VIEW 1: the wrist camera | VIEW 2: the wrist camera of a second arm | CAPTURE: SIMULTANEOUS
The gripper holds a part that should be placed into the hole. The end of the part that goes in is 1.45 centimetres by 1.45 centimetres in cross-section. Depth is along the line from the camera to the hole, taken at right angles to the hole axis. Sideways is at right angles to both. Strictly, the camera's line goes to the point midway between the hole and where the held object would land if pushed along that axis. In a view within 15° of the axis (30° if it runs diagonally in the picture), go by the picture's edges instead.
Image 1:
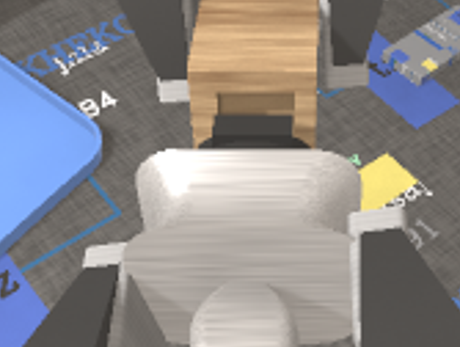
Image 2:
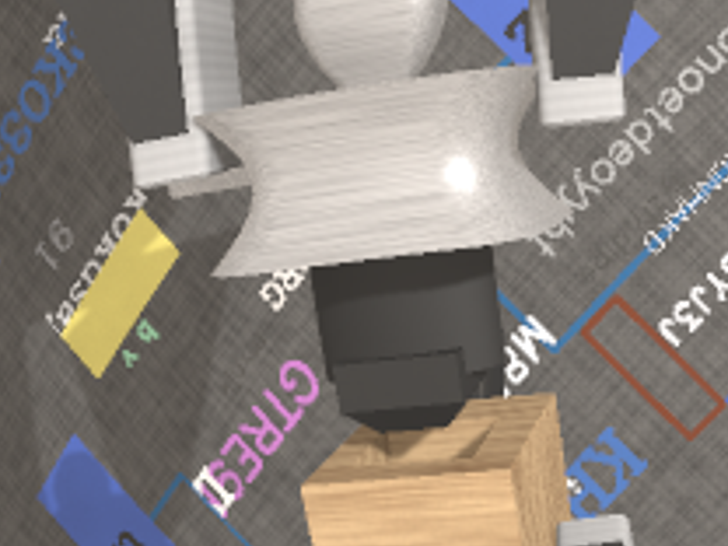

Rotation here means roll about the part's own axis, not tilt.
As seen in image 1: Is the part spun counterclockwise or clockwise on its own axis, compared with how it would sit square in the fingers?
clockwise
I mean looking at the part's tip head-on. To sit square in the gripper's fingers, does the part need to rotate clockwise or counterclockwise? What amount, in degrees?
clockwise, 11 degrees
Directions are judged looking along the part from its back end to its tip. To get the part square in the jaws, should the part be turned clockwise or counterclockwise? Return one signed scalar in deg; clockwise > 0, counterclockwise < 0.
-11
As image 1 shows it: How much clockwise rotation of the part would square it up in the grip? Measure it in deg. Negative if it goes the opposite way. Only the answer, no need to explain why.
-11
